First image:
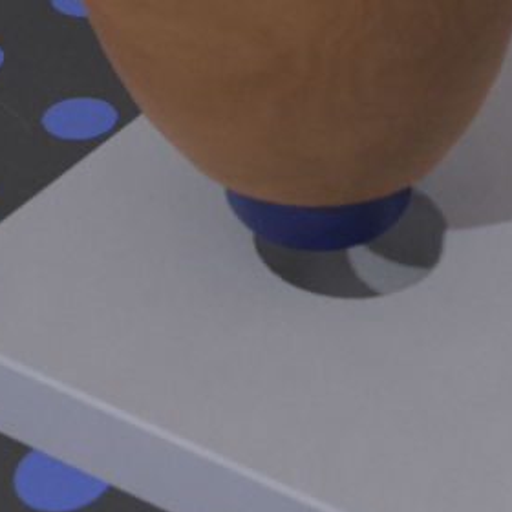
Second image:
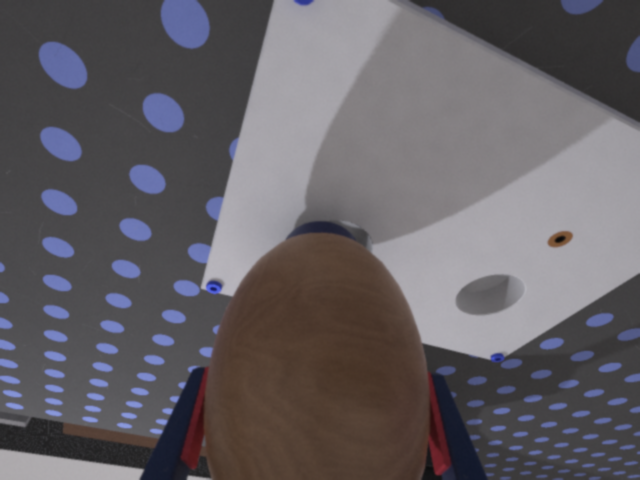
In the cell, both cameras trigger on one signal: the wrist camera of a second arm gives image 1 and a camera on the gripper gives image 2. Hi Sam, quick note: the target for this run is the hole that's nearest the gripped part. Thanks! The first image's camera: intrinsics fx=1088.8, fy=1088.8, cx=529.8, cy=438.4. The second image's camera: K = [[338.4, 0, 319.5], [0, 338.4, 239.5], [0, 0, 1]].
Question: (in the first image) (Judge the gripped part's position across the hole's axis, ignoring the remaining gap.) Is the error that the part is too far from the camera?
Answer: Yes
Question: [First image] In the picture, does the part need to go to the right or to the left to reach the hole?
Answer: It needs to go to the right.
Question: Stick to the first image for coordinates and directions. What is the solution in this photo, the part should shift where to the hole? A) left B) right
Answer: B
